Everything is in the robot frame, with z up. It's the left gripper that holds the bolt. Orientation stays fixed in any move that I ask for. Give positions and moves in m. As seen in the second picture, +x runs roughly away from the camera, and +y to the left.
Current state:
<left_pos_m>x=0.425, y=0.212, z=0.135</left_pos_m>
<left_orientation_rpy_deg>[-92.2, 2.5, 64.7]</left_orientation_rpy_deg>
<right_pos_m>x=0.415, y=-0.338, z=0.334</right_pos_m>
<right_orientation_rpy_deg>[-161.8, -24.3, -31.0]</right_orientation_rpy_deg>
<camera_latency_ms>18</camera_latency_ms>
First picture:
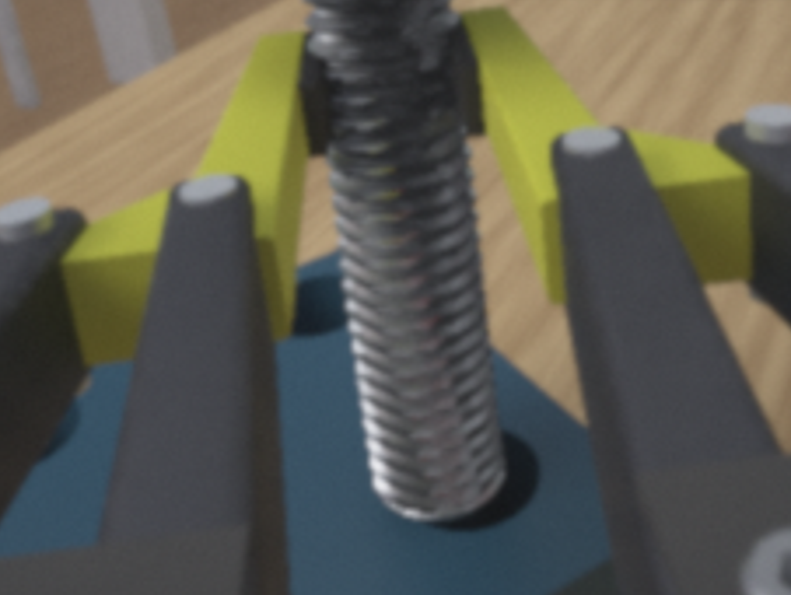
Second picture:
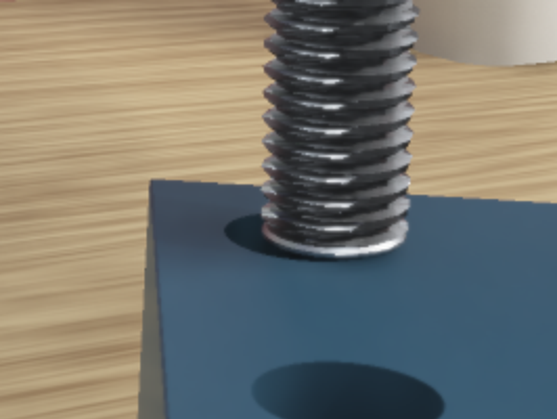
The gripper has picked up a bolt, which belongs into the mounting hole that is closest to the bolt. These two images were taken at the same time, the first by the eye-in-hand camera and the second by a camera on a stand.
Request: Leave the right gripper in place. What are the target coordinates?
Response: x=0.415, y=-0.338, z=0.334

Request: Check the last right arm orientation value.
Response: [-161.8, -24.3, -31.0]
